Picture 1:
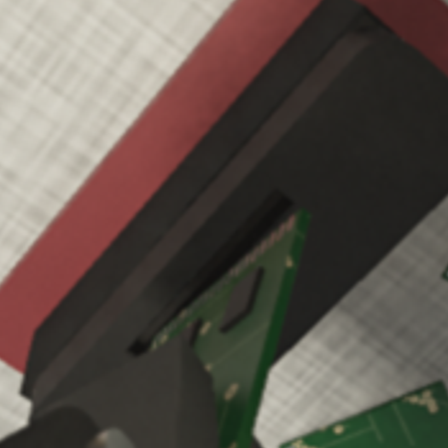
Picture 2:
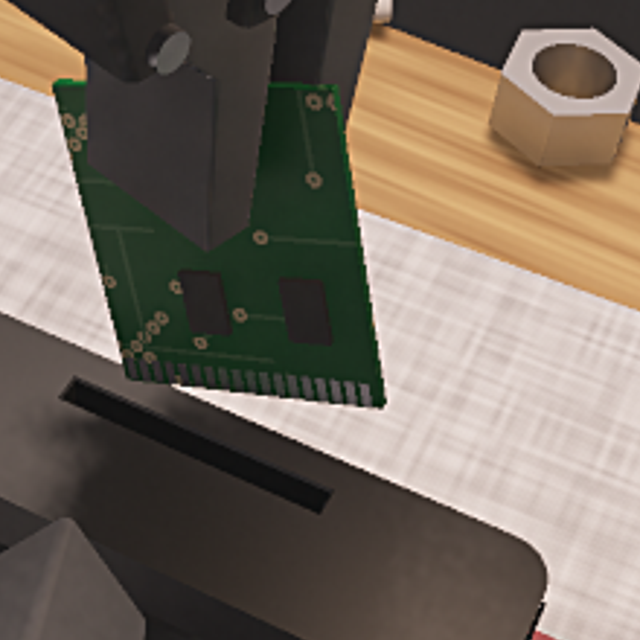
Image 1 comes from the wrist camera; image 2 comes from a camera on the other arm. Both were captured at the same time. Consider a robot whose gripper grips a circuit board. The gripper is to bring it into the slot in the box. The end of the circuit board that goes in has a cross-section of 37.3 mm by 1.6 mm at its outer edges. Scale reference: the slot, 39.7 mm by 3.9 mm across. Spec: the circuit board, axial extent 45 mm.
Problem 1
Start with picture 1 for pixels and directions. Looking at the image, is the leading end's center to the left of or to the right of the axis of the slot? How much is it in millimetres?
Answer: right, 3.1 mm

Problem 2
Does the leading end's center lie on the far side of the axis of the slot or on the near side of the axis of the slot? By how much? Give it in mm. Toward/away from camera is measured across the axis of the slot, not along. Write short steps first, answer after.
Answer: Picture 1: leading end at (226, 279), slot at (207, 280)
Picture 2: leading end at (252, 391), slot at (193, 443)
Let g be the gap along the axis, d the offset away from picture 1's camera, and s the offset to the right in picture 1
s ≈ 3.1 mm
In picture 1 it looks 0.3 mm out along the axis: 0.48 g + 0.87 d - 0.02 s = 0.3
In picture 2 it looks 7.6 mm out along the axis: 0.61 g - 0.37 d - 0.7 s = 7.6
Solving: g = 12.2 mm, d = -6.3 mm
Answer: near side, 6.3 mm

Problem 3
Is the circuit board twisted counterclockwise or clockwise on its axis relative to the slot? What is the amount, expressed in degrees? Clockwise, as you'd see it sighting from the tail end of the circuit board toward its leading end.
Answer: counterclockwise, 2°

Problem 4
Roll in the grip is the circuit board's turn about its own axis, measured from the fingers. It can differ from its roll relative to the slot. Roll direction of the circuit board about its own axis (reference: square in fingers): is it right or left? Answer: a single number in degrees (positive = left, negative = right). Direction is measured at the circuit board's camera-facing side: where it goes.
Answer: 20

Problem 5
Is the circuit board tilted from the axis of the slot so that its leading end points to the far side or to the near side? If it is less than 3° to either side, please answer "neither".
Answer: near side

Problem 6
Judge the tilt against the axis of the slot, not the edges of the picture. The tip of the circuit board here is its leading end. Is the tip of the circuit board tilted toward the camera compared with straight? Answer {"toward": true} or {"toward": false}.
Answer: {"toward": true}

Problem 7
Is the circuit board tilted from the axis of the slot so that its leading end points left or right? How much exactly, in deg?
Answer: right, 21°

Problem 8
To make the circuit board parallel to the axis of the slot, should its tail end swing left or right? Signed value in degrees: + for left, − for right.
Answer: -21
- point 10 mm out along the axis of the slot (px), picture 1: (212, 310)
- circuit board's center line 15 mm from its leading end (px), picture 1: (201, 346)
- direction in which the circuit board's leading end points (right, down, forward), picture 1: [0.31, -0.51, 0.80]
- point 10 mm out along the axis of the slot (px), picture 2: (198, 397)
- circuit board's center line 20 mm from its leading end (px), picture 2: (225, 262)
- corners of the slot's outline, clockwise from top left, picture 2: (75, 378), (330, 491), (318, 511), (61, 397)
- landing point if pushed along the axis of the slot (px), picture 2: (244, 447)
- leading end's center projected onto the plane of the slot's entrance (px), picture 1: (219, 245)

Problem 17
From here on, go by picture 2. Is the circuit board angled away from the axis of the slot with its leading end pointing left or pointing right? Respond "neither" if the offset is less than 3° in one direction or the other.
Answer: right

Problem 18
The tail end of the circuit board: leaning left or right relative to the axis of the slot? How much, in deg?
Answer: left, 16°
